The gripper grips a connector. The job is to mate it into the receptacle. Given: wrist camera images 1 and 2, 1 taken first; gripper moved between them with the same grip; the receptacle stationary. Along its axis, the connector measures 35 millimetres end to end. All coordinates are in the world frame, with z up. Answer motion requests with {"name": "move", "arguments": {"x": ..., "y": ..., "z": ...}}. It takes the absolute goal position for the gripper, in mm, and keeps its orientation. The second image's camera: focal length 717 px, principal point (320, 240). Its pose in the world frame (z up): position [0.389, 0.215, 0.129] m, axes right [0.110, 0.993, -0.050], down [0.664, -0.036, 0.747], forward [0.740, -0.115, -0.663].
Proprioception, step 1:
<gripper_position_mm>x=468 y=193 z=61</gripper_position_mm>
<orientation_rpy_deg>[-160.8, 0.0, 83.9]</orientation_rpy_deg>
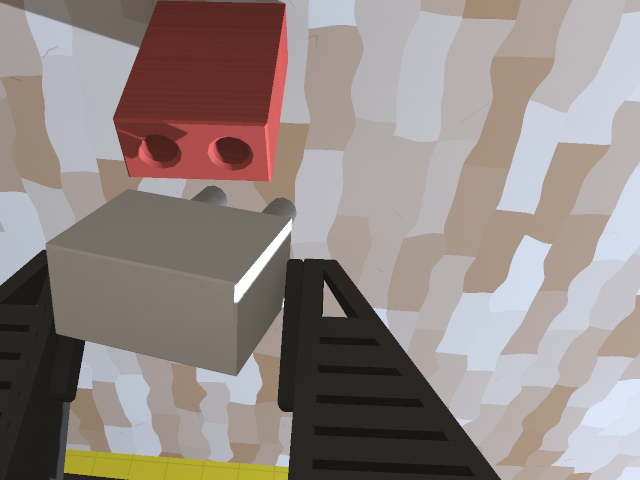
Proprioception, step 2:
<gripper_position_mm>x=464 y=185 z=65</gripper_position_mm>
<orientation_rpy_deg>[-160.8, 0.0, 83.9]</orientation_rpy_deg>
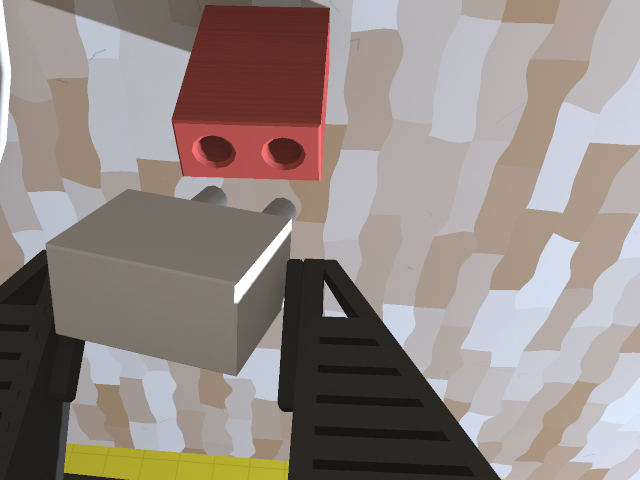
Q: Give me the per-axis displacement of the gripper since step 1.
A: x=-4 y=-8 z=4

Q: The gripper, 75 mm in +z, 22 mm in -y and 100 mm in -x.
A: {"name": "move", "arguments": {"x": 364, "y": 163, "z": 140}}
